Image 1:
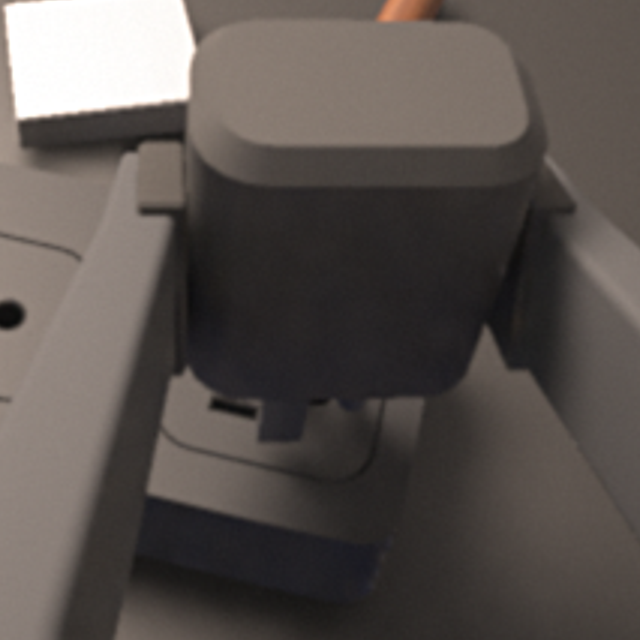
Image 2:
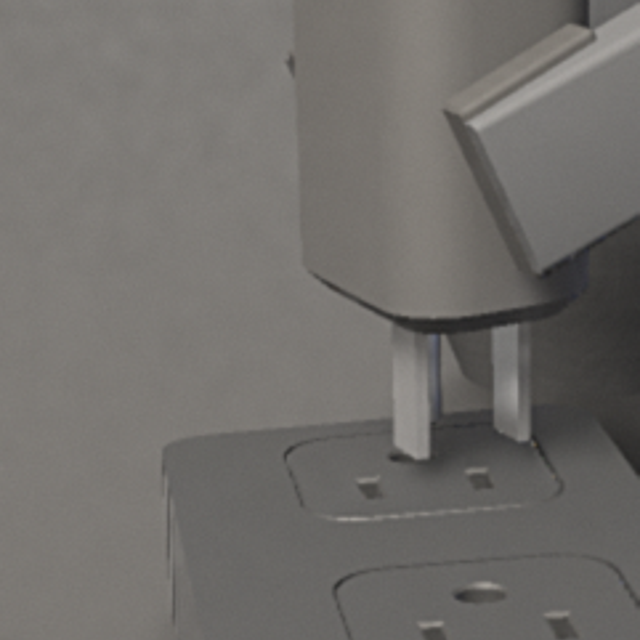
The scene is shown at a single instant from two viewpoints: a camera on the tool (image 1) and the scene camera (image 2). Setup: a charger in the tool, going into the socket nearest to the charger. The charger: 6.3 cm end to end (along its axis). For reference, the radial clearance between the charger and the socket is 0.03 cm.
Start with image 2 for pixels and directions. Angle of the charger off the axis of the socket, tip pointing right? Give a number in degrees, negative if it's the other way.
0
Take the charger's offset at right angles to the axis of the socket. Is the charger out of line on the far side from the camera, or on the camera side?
On the far side from the camera, 6.0 mm.
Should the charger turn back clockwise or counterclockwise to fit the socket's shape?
clockwise
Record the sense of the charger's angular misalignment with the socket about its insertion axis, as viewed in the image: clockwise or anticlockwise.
anticlockwise
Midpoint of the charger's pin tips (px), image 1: [311, 400]
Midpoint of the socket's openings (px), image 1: [278, 380]
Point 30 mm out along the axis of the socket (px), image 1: [298, 254]
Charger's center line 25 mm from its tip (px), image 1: [331, 298]
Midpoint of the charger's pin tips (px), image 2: [443, 434]
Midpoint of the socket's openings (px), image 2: [419, 470]
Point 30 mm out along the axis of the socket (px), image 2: [412, 227]
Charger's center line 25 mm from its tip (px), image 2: [439, 233]
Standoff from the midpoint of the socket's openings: 2.5 mm
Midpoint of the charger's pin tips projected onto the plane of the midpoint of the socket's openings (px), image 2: [443, 453]
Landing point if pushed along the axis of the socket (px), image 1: [309, 409]
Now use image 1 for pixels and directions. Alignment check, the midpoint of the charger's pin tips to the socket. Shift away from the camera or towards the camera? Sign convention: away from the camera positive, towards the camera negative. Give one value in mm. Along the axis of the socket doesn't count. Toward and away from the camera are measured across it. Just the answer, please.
4.0
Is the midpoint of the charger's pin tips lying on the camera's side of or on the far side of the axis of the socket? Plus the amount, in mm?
4.0 mm to the camera's side
